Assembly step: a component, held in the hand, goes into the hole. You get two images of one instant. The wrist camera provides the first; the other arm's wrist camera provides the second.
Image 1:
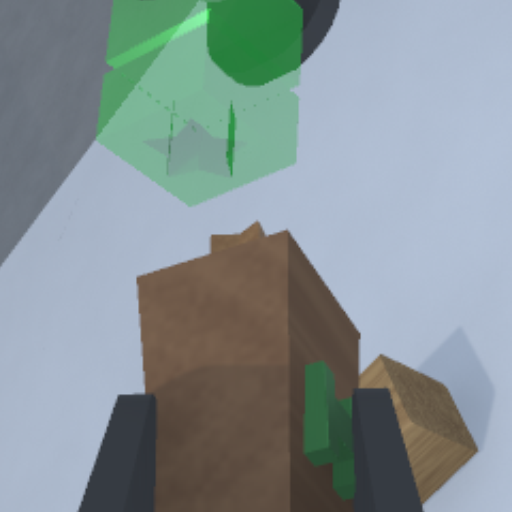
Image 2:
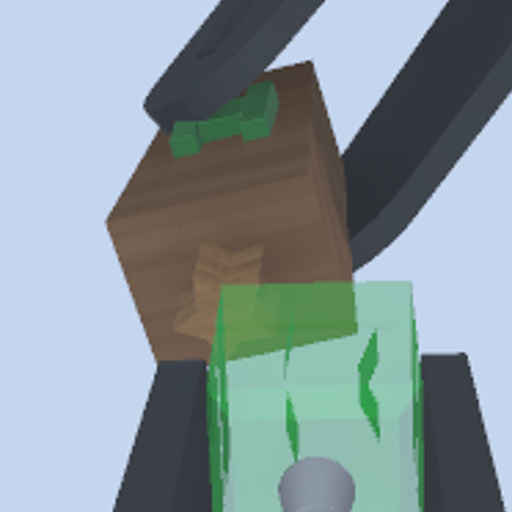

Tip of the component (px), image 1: (249, 247)
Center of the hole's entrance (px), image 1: (196, 151)
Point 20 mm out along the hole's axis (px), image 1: (182, 309)
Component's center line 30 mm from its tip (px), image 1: (255, 482)
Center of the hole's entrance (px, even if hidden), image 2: (318, 366)
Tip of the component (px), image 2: (223, 320)
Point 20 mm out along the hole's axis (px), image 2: (319, 285)
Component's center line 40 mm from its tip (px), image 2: (260, 141)
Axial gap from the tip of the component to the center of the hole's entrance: 8.4 mm
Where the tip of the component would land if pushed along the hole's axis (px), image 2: (218, 355)
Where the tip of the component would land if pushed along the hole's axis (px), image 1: (253, 184)
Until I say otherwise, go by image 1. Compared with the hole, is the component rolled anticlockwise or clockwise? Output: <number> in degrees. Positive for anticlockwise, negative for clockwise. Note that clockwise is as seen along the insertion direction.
-14
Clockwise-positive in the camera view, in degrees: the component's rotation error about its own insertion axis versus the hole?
14°
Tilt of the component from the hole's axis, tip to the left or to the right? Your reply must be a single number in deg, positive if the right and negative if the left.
-4
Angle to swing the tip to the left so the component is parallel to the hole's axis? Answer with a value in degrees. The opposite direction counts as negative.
-4
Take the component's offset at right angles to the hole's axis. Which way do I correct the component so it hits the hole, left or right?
left
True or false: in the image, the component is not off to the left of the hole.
True
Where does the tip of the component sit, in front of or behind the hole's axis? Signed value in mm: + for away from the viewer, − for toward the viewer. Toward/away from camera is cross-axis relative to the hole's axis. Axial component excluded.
5.6
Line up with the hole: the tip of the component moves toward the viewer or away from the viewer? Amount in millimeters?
Toward, 5.6 mm
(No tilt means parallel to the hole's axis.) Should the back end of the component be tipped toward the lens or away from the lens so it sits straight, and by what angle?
Away from the lens, 7°
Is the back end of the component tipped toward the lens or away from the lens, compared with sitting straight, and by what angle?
Toward the lens, 7°
